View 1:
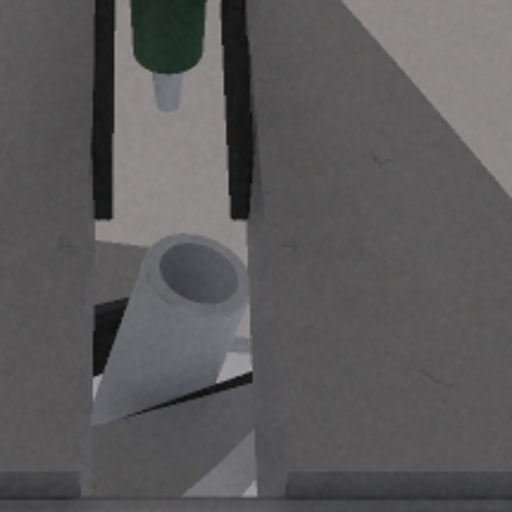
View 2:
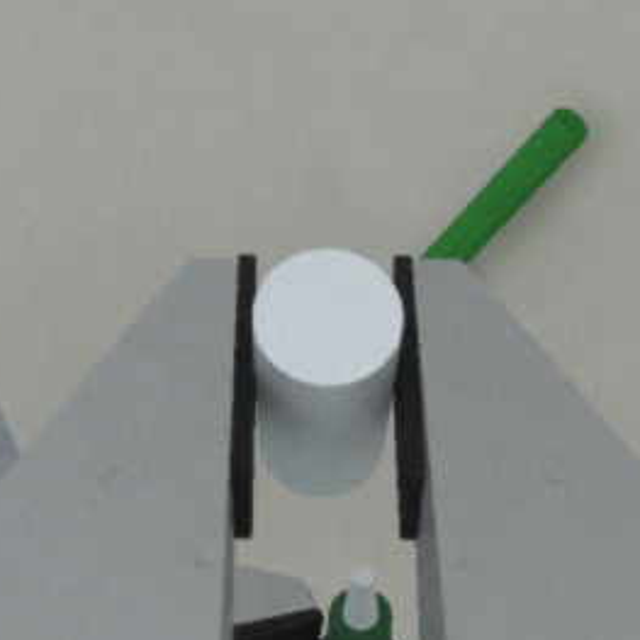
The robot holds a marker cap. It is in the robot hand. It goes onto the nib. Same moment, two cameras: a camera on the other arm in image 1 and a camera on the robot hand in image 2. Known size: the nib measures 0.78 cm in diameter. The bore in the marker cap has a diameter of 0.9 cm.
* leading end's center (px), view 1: (199, 273)
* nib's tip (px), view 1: (167, 104)
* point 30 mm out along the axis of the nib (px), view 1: (167, 289)
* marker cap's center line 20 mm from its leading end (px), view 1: (153, 392)
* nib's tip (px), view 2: (362, 577)
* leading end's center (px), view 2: (321, 437)
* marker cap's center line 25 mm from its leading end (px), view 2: (326, 332)
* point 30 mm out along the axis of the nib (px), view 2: (374, 404)
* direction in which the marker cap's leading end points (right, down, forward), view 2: [0.01, 0.43, 0.90]
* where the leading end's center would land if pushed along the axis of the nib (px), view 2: (317, 562)
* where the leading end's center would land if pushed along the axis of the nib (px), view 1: (202, 131)

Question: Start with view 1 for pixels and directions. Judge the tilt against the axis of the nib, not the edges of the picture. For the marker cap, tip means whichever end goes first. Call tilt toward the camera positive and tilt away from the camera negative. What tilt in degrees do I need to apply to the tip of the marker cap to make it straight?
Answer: +6°

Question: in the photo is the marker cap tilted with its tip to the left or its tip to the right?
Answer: right

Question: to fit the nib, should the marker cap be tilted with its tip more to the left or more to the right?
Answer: left

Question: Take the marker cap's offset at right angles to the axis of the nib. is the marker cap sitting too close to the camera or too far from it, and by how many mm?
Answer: too close to the camera, 4 mm

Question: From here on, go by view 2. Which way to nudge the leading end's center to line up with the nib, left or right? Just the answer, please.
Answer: right

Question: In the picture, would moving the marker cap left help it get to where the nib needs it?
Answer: No
